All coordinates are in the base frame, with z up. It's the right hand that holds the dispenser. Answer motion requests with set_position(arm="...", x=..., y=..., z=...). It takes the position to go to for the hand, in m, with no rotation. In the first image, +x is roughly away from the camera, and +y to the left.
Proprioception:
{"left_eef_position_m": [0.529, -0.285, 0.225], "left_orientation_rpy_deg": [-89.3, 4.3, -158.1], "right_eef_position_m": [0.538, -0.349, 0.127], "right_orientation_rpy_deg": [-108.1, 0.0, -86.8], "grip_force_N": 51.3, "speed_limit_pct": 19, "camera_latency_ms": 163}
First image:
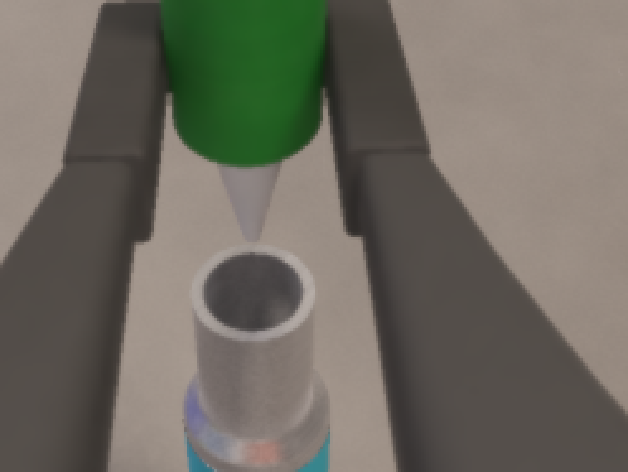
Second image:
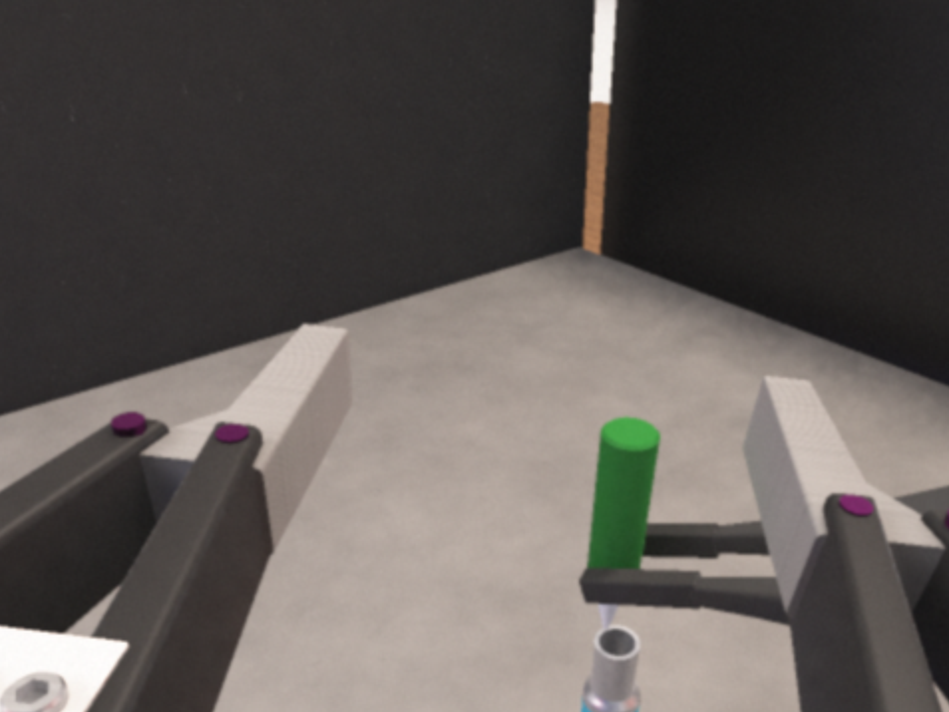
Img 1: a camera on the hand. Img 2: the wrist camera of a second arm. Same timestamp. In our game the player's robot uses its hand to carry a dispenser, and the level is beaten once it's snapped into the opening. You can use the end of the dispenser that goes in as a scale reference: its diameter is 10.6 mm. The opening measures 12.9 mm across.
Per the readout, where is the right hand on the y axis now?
-0.349 m
